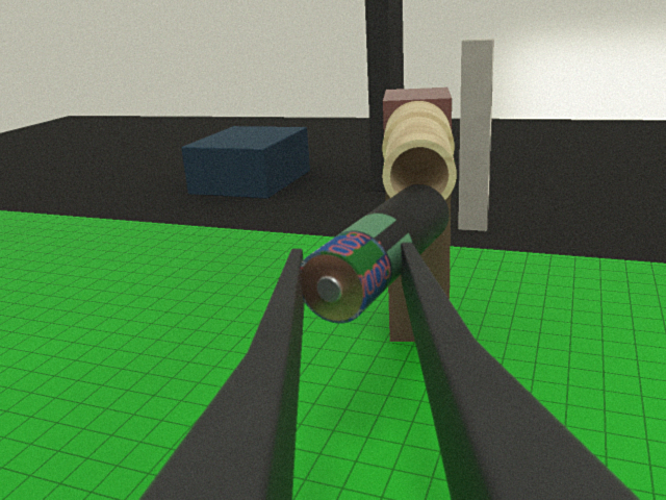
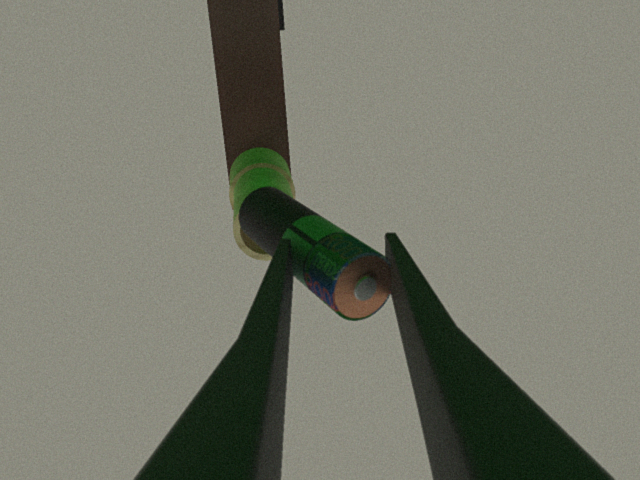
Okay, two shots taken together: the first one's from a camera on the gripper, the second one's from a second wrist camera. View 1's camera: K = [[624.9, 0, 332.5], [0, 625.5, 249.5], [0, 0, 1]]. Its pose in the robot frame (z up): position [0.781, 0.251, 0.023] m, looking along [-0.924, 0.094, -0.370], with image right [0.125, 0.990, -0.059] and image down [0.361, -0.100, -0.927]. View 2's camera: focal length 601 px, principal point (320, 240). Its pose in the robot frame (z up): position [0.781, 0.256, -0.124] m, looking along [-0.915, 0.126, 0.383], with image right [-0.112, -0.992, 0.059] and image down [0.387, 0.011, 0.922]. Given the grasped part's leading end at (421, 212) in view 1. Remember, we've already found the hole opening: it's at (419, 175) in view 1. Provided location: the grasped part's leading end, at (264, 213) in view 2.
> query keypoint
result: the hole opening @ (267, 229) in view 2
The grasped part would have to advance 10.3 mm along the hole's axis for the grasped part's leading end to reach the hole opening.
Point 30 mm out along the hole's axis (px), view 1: (420, 200)
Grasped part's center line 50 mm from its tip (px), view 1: (362, 261)
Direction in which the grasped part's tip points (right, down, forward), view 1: [0.46, -0.34, 0.82]
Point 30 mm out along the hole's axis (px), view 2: (271, 260)
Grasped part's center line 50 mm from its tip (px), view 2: (329, 261)
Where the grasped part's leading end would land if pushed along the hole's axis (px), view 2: (263, 204)
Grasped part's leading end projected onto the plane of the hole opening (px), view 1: (420, 203)
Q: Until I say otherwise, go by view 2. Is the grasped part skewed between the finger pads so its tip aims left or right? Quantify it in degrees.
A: Left, 28 degrees
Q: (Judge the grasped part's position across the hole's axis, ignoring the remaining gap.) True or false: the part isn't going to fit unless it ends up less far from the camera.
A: False
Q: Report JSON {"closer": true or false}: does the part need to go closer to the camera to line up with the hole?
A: {"closer": false}
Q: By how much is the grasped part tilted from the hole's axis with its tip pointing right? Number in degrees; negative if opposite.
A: -21
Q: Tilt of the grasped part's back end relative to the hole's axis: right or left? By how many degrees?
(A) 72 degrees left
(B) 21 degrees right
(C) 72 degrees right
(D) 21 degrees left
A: B
